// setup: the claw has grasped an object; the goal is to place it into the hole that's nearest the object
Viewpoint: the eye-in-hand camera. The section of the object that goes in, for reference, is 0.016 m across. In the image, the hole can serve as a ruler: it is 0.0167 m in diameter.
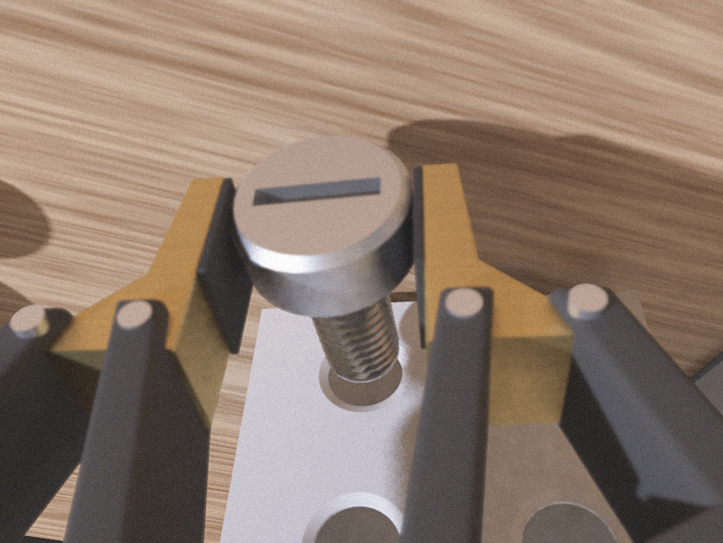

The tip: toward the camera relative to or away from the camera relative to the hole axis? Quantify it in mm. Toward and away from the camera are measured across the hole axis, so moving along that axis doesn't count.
Toward, 1.2 mm
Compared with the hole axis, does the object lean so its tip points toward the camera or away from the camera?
Away
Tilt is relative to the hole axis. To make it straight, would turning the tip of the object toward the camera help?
Yes
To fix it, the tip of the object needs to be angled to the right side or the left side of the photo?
It needs to be angled to the left side.
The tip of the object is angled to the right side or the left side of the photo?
It is angled to the right side.
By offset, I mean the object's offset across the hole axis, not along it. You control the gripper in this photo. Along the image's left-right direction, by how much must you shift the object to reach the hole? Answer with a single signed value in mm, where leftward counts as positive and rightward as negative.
+0.7 mm
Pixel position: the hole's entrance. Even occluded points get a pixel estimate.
(364, 371)
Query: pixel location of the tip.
(363, 351)
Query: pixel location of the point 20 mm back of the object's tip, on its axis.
(346, 294)
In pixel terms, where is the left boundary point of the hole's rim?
(328, 379)
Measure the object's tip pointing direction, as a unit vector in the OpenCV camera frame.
[0.16, 0.63, 0.76]
